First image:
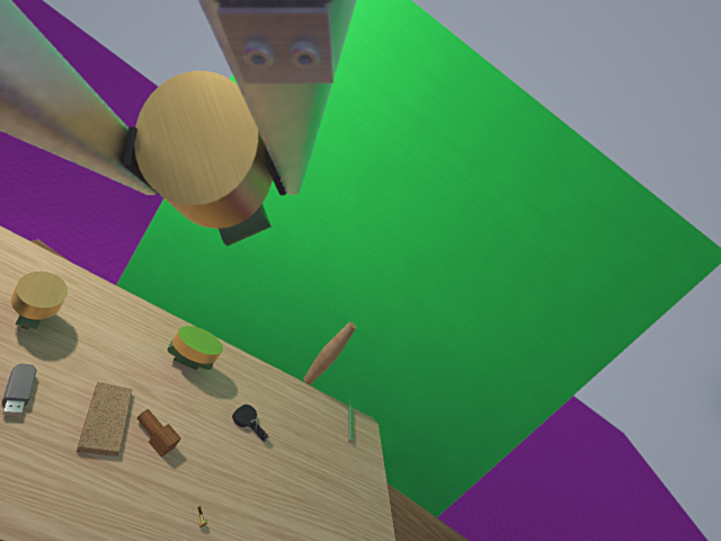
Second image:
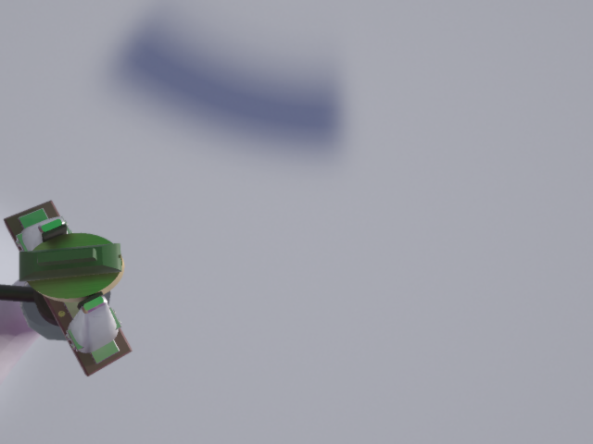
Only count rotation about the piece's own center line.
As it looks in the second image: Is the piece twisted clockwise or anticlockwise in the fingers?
Clockwise
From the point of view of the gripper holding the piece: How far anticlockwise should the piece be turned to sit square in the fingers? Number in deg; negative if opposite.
-23
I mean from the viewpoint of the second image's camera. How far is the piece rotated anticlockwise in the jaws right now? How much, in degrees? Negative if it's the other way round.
-23
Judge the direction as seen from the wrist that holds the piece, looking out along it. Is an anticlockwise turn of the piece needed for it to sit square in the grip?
No
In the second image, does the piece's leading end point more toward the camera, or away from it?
Toward
